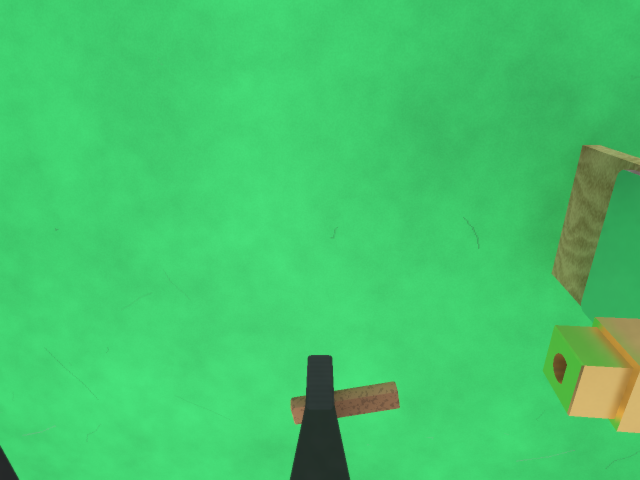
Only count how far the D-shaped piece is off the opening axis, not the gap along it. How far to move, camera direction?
10 mm toward the camera.
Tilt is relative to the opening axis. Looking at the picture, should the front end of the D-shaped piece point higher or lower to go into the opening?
lower
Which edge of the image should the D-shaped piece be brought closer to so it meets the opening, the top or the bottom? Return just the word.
top
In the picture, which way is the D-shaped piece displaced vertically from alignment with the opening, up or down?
Down
